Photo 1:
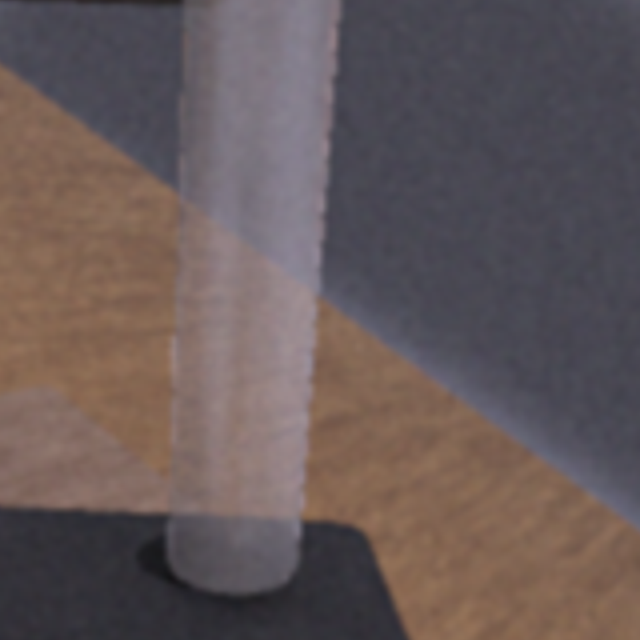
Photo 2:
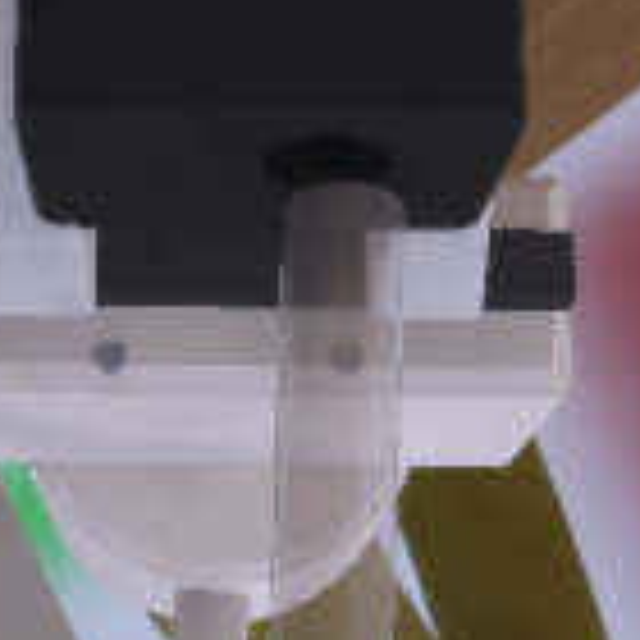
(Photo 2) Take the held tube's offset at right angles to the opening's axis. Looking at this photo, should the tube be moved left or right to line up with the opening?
It should be moved left.
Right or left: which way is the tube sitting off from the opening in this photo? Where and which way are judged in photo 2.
right
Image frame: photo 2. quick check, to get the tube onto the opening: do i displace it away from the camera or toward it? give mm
toward the camera, 4.6 mm
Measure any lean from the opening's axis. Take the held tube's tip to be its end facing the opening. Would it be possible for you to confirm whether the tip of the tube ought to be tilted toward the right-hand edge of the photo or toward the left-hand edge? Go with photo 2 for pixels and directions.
It ought to be tilted toward the left-hand edge.
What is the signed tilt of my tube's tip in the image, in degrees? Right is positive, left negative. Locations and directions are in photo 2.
2°
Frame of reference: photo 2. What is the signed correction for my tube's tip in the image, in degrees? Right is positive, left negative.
-2°
